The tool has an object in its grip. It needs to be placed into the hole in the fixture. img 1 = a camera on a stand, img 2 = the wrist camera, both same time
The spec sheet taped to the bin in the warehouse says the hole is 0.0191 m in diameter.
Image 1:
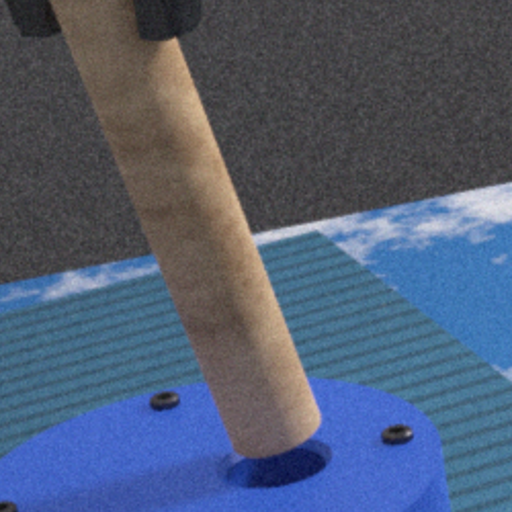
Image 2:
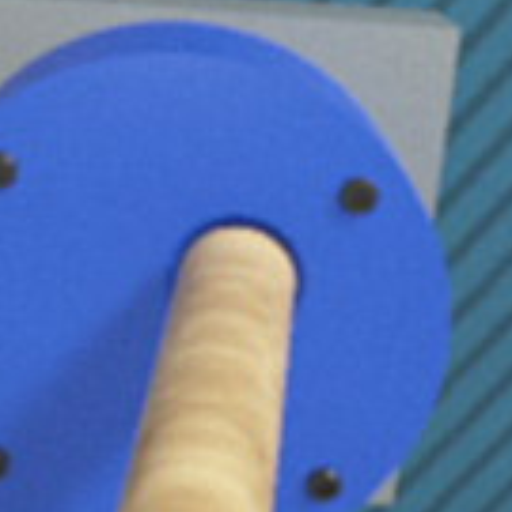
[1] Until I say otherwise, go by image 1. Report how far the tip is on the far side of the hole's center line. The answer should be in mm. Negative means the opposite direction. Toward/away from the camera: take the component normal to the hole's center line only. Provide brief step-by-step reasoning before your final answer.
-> Image 1: tip at (276,431), hole at (274,462)
Image 2: tip at (236,279), hole at (234,281)
Let g be the gap along the axis, d the offset away from image 1's camera, and s the offset to the right in image 1
s ≈ 1.4 mm
In image 1 it looks 5.7 mm out along the axis: 0.91 g + 0.42 d = 5.7
In image 2 it looks -0.3 mm out along the axis: 0.33 g - 0.82 d - 0.46 s = -0.3
Solving: g = 5.4 mm, d = 1.8 mm
Answer: 1.8
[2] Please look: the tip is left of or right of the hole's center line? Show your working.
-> Tip at (276,431), hole at (274,462)
Gap along the axis ≈ 5.4 mm
Pushed straight in, it lands at (281,457)
Its miss has a component of 7.2 px right
Scale that way ≈ 5.28 px/mm
Offset = 7.2 / 5.28 = 1.4 mm
Answer: right
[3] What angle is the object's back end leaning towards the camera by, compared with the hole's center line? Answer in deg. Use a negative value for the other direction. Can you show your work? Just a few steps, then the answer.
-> If it were straight, the object would be seen about 66° from end-on
It's seen about 63° from end-on
Its back end leans 66 - 63 = 3° closer to the camera, so its tip points farther from the camera
Answer: 3
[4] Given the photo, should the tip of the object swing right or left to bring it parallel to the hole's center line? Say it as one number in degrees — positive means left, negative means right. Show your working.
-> Tip at (276,431)
50 mm back along its center line: (184,199)
If it were straight, that would be at (233,181)
The difference has a component of 51.0 px left
At about 5.59 px/mm, that's 51.0 / 5.59 = 9.1 mm
Its back end leans asin(9.1 / 50) = 10° that way, so its tip points right
Answer: 10
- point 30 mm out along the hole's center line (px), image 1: (249,316)
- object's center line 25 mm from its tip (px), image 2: (221,364)
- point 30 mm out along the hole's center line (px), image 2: (241,354)
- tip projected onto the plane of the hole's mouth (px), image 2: (235,268)
